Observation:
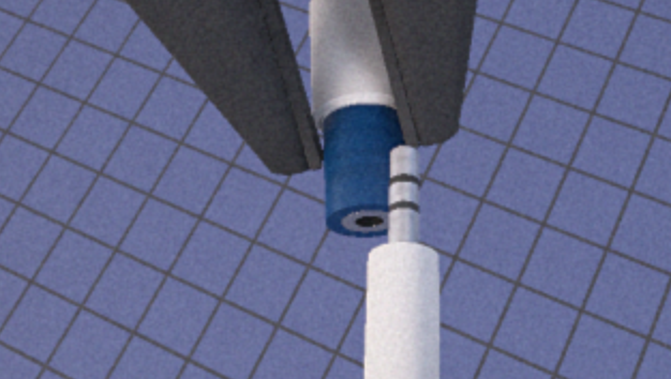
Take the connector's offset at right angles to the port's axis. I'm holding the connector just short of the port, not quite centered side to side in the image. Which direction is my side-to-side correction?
Leftward.

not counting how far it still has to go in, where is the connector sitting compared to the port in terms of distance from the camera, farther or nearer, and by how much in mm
nearer, 22 mm

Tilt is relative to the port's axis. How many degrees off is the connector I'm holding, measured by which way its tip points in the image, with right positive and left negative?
4°

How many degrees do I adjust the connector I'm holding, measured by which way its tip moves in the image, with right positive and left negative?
-4°

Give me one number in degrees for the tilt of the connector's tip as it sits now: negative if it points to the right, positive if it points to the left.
-4°

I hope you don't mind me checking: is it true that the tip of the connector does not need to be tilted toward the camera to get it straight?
No
